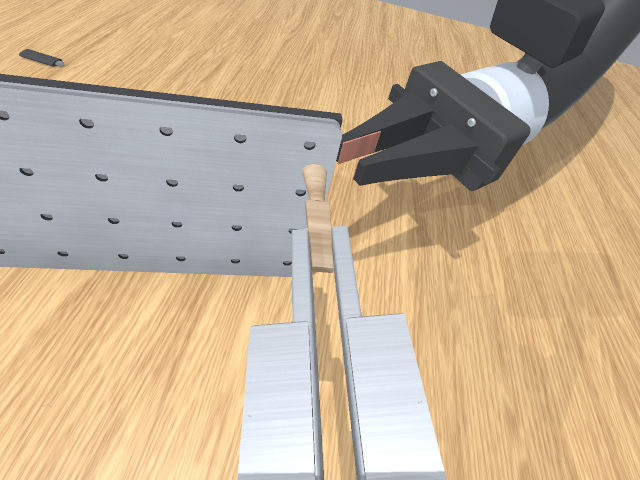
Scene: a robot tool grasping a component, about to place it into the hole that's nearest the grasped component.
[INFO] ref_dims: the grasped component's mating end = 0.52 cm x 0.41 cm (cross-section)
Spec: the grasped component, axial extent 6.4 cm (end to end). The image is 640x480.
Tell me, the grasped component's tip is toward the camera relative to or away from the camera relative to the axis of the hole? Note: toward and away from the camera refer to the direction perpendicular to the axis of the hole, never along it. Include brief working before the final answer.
Tip at (314, 166), hole at (309, 144)
Gap along the axis ≈ 21.1 mm
Pushed straight in, it lands at (310, 139)
Its miss has a component of 4.9 px toward the camera
Scale that way ≈ 1.72 px/mm
Offset = 4.9 / 1.72 = 2.8 mm
So: toward
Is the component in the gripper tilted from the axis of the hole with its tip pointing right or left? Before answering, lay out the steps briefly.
Tip at (314, 166)
50 mm back along its center line: (320, 241)
If it were straight, that would be at (325, 248)
The difference has a component of 3.9 px left
At about 2.69 px/mm, that's 3.9 / 2.69 = 1.4 mm
Its tail end leans asin(1.4 / 50) = 2° that way, so its tip points right
So: right
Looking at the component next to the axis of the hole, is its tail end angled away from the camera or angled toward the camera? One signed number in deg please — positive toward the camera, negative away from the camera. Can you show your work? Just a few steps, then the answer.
If it were straight, the component would be seen about 38° from end-on
It's seen about 33° from end-on
Its tail end leans 38 - 33 = 5° toward the camera, so its tip points away from the camera
So: 5
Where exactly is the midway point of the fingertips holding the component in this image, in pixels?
(321, 247)
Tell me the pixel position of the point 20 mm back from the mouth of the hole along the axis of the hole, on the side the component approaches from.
(312, 170)
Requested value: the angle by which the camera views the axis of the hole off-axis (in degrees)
35
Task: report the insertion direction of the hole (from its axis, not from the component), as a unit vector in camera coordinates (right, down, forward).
[-0.09, -0.75, 0.66]
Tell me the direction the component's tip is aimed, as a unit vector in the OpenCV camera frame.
[-0.05, -0.70, 0.72]
